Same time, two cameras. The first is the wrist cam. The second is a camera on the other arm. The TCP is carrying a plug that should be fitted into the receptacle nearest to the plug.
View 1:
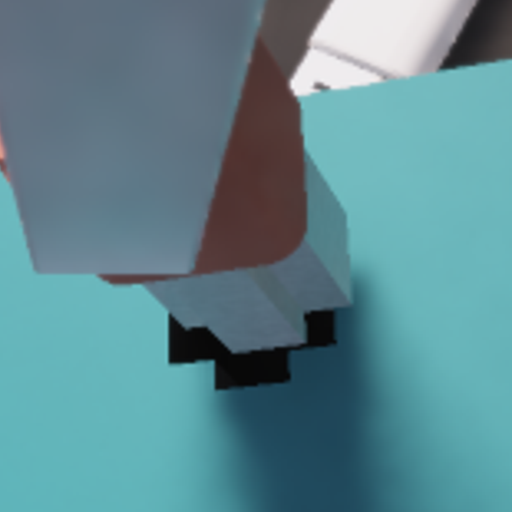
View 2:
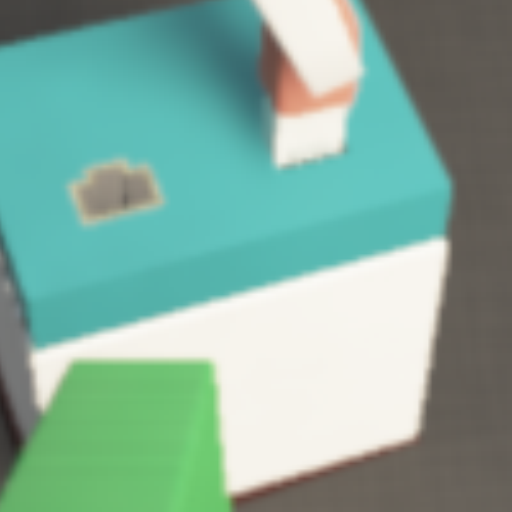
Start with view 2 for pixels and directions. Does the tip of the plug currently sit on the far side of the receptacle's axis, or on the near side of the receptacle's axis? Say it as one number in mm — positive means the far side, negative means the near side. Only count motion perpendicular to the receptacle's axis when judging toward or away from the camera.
-2.1
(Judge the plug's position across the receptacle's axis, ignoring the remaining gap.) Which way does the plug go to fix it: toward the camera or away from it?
Away from the camera, 2.1 mm.
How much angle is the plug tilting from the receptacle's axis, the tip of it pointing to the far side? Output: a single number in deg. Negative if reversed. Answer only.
0
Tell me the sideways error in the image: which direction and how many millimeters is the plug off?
Left, 1.3 mm
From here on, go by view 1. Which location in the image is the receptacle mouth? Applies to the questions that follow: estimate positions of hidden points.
(250, 308)
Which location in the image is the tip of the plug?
(267, 272)
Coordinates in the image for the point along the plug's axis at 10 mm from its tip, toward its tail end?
(222, 217)
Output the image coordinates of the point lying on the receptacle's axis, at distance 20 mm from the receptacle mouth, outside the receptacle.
(158, 196)
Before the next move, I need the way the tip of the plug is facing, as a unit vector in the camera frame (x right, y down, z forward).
[0.36, 0.46, 0.81]
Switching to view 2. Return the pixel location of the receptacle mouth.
(309, 145)
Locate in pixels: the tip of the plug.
(301, 144)
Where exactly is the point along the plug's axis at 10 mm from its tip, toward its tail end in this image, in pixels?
(304, 106)
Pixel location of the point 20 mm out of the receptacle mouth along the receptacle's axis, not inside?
(313, 69)
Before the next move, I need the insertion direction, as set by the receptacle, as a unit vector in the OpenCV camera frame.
[-0.12, 0.55, 0.82]
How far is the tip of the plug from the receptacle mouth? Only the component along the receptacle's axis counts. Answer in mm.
2.6 mm
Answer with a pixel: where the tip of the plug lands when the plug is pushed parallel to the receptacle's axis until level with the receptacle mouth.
(300, 154)
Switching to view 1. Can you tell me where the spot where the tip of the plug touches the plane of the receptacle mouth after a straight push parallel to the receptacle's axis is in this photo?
(277, 286)
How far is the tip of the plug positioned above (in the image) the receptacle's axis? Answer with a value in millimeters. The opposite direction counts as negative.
+1.4
